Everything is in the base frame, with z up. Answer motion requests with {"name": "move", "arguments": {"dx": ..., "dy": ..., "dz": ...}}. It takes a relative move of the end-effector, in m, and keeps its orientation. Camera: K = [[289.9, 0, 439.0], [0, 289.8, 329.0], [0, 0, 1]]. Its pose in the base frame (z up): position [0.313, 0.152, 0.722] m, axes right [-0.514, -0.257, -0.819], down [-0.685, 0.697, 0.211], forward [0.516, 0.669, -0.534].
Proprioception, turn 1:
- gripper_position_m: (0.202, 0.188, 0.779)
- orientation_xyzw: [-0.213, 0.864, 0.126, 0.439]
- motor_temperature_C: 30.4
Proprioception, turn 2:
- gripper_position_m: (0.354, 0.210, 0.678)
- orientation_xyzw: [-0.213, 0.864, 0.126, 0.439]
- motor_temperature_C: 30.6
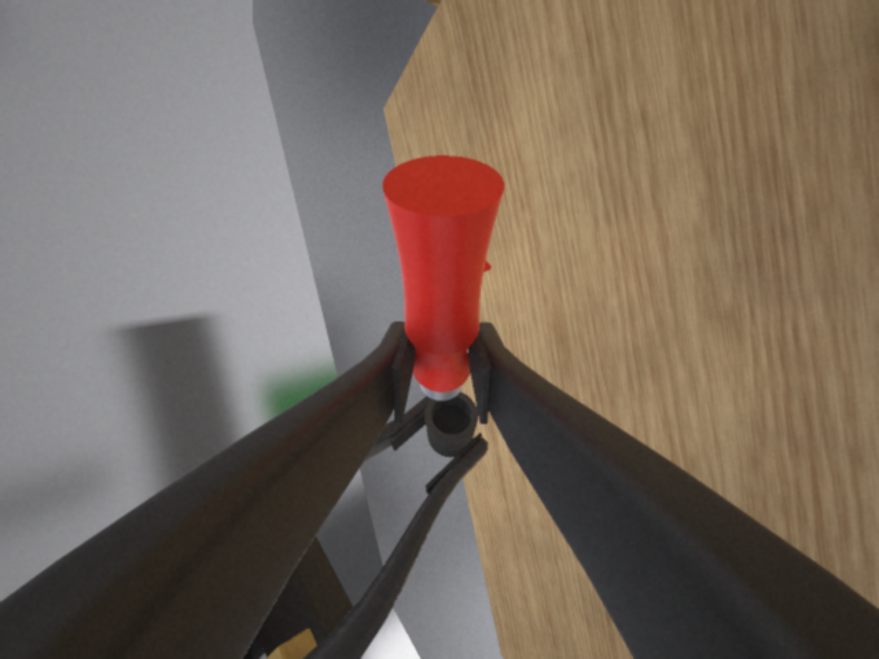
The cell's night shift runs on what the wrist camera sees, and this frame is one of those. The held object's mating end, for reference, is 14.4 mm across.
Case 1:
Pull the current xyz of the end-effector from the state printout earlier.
(0.354, 0.210, 0.678)
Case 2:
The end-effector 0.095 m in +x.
{"name": "move", "arguments": {"dx": 0.095, "dy": 0.000, "dz": 0.000}}
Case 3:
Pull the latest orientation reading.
[-0.213, 0.864, 0.126, 0.439]
